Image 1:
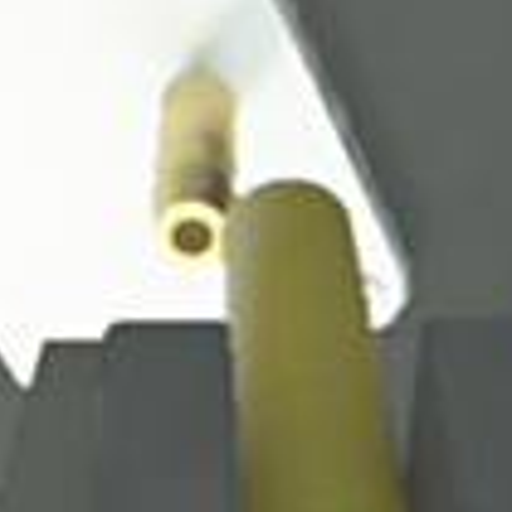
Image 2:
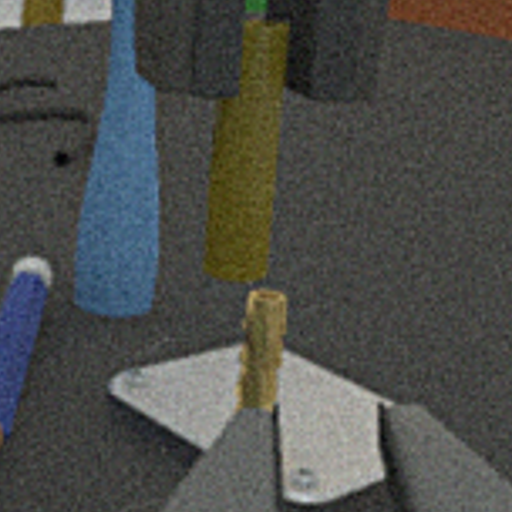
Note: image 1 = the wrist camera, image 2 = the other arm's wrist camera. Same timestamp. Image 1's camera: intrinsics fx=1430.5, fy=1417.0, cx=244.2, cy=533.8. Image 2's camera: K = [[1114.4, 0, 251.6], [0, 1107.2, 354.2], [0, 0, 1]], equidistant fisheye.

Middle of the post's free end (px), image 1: (192, 237)
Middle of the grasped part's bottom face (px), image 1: (287, 235)
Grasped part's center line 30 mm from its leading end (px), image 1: (314, 472)
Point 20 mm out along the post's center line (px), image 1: (185, 374)
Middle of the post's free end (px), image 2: (268, 296)
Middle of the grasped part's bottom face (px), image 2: (234, 272)
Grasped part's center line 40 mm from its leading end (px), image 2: (254, 29)
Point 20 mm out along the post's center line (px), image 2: (282, 182)
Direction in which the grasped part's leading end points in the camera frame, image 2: [-0.08, 0.92, 0.38]
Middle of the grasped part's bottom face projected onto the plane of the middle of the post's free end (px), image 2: (230, 302)
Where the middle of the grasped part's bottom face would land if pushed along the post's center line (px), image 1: (285, 203)
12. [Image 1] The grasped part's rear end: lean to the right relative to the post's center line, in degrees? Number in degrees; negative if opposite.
+2
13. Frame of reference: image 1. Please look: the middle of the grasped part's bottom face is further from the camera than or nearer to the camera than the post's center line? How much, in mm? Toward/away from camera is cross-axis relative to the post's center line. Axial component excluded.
Nearer, 3.1 mm
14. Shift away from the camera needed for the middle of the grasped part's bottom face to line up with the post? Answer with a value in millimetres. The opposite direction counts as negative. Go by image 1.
+3.1
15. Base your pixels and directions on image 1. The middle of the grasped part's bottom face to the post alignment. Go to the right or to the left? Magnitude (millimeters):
Left, 7.7 mm
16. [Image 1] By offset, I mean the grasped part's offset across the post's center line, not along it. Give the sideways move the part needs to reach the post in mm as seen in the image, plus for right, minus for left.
-7.7 mm
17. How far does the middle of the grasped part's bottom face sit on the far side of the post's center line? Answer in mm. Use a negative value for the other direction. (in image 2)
-5.5
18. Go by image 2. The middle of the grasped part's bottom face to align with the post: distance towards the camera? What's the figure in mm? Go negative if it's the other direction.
-5.5
